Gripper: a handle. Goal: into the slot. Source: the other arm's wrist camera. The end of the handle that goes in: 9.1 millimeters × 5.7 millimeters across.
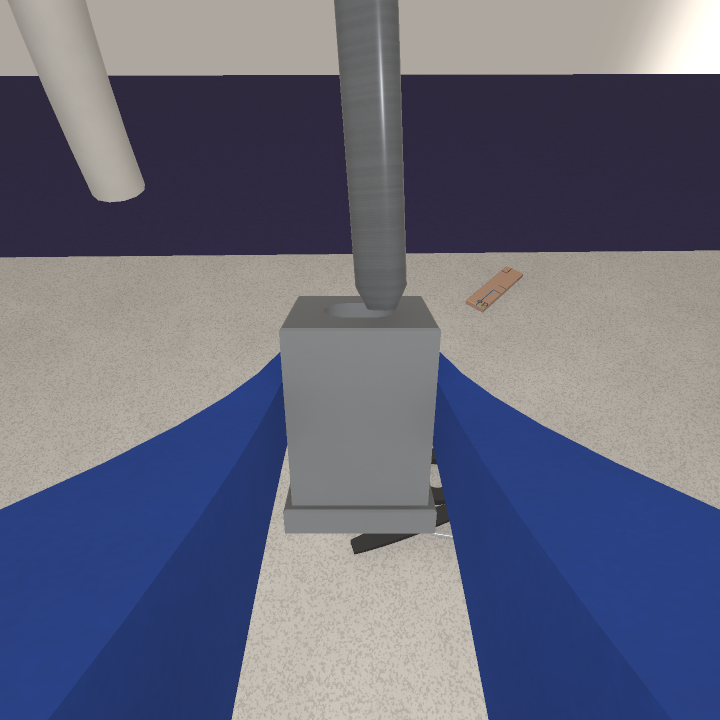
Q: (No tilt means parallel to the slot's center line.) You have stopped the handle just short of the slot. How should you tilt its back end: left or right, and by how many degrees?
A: Right, 4°
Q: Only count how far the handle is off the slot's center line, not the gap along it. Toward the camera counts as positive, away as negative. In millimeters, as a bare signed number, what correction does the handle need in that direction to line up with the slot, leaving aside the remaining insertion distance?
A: -4.1
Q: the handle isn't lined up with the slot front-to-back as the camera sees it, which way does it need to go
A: back, away from the camera
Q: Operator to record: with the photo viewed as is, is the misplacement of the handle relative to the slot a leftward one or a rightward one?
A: Rightward
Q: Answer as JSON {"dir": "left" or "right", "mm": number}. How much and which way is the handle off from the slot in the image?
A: {"dir": "right", "mm": 4.0}
